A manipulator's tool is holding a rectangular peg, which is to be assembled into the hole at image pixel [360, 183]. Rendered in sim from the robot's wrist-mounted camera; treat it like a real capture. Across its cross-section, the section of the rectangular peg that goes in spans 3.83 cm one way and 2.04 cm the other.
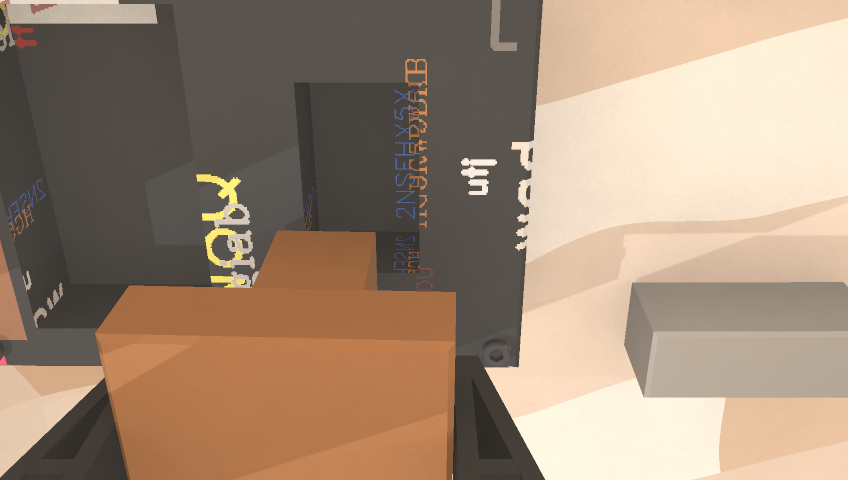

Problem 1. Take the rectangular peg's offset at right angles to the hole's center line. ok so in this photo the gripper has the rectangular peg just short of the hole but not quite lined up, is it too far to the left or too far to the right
too far to the left
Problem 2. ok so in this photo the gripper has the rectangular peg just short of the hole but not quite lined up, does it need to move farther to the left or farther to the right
farther to the right
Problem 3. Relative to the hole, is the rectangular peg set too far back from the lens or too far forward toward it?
Too far back from the lens, 30 mm.
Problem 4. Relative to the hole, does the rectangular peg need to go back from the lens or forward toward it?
Forward toward the lens, 30 mm.
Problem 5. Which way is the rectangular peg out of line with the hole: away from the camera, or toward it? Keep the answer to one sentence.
It is out of line away from the camera.
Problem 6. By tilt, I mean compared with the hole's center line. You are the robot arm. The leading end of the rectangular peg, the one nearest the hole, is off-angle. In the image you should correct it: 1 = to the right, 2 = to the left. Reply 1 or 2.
2
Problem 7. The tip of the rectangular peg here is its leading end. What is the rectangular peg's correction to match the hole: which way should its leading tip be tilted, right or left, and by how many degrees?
Left, 2 degrees
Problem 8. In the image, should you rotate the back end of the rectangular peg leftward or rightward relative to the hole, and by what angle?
Rightward, 2°
